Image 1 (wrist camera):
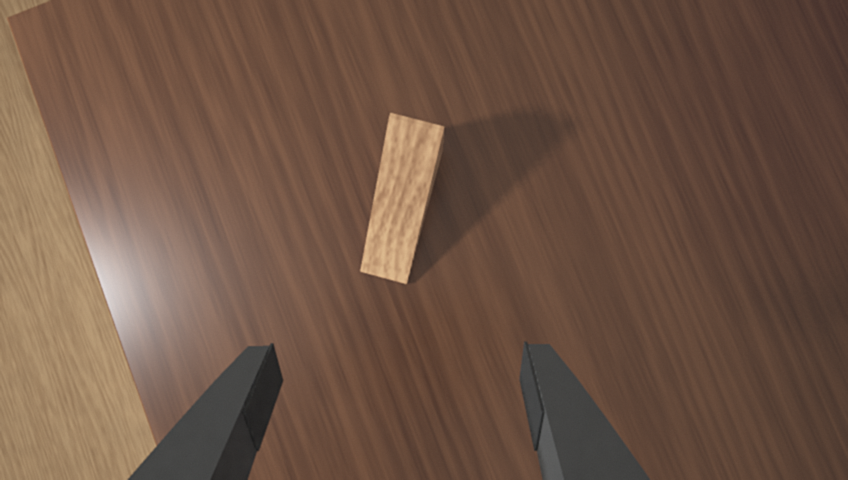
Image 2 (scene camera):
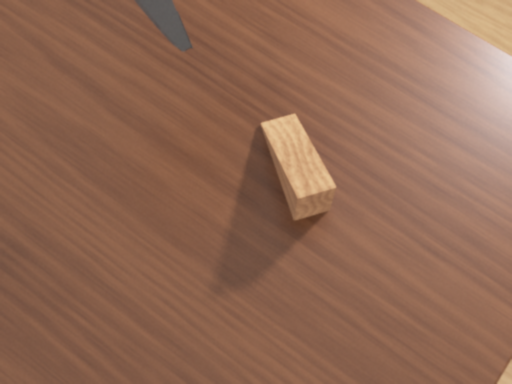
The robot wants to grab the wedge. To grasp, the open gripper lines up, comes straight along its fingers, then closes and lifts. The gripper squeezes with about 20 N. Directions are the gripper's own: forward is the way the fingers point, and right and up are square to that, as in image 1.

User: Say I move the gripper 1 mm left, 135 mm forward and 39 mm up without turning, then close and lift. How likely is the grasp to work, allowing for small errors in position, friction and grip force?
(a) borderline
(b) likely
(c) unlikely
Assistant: a

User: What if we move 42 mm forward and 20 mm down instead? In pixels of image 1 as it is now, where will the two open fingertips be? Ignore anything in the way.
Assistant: (321, 316) and (498, 315)

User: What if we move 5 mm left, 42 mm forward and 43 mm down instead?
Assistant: (314, 359) and (481, 358)
